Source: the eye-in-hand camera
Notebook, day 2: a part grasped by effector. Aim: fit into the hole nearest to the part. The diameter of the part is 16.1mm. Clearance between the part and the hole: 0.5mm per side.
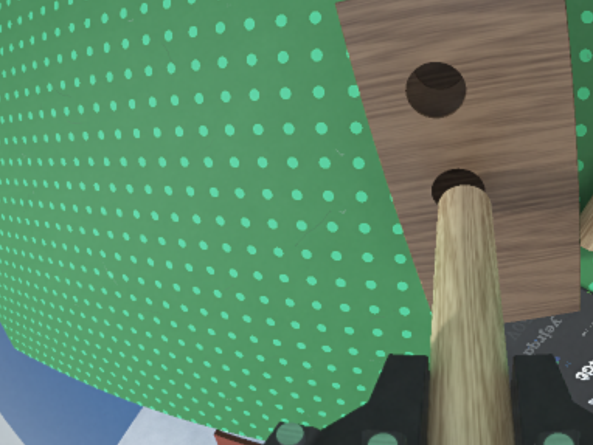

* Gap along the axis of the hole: 7.4 mm
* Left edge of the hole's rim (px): (431, 191)
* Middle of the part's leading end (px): (464, 207)
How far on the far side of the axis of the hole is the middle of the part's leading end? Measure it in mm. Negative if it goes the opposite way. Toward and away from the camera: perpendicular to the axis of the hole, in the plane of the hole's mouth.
0.8
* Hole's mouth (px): (458, 191)
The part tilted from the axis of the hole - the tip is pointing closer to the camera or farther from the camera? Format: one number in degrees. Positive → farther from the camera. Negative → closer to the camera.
0
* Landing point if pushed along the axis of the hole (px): (464, 193)
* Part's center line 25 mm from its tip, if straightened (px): (466, 264)
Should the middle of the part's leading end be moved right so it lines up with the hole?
No
